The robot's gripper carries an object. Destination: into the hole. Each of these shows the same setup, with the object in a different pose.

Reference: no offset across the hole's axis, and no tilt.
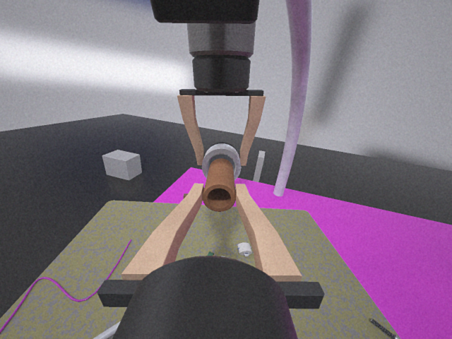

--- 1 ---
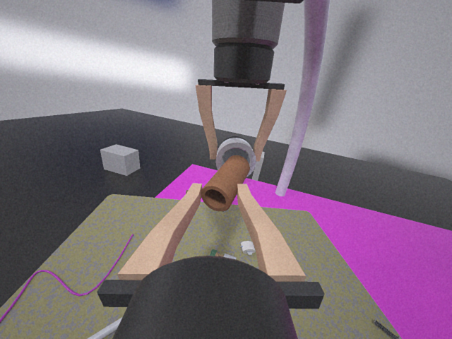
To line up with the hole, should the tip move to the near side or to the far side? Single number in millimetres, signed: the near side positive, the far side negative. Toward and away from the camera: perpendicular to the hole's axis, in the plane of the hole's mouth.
3
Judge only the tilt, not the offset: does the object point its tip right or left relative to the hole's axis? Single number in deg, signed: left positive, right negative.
-23
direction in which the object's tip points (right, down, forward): [0.37, -0.47, 0.80]

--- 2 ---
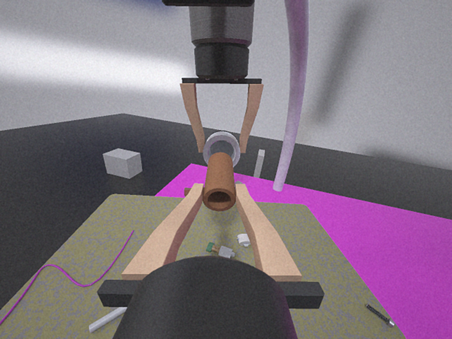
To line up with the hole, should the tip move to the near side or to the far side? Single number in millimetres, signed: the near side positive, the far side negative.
5
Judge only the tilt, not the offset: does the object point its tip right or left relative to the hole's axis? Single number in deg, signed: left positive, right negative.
2
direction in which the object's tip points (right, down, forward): [-0.01, -0.54, 0.84]

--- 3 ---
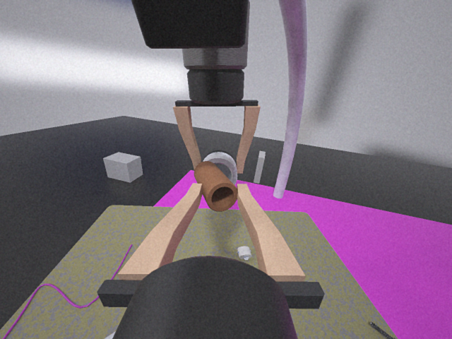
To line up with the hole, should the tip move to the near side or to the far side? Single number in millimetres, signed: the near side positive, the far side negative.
-6
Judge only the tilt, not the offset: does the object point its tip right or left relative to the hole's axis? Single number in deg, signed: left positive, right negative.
19
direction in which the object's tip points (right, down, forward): [-0.34, -0.32, 0.88]

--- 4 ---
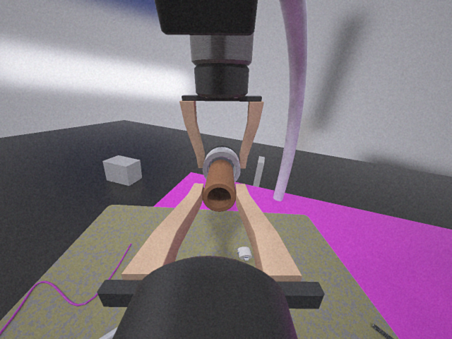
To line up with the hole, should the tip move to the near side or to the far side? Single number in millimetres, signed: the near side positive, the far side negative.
-3
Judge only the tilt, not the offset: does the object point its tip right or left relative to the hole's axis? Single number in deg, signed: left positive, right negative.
0
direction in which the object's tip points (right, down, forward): [0.00, -0.36, 0.93]

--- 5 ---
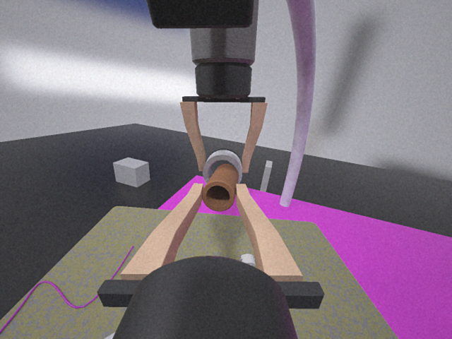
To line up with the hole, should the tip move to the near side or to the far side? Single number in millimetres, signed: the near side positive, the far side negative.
0
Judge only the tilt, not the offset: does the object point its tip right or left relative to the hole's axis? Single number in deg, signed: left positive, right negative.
-5
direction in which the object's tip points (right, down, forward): [0.12, -0.26, 0.96]

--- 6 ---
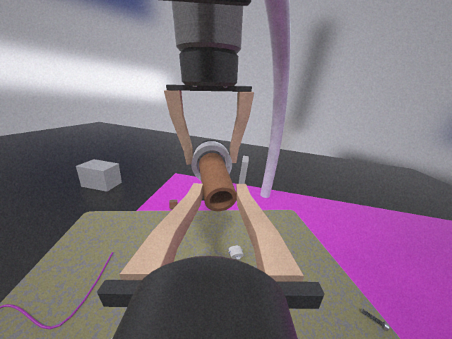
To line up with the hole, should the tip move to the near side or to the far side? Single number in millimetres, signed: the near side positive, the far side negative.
-3
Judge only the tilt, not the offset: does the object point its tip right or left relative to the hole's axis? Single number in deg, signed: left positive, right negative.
6
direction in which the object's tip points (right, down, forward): [-0.21, -0.53, 0.82]

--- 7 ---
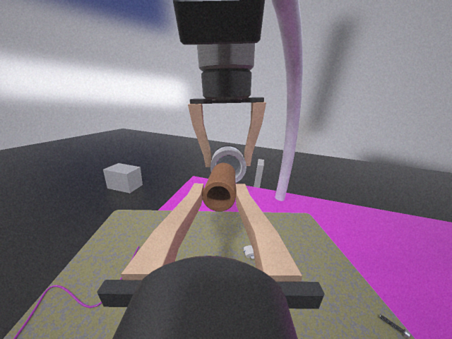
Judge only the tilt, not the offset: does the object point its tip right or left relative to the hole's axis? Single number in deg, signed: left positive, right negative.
-4
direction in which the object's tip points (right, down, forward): [0.05, -0.28, 0.96]
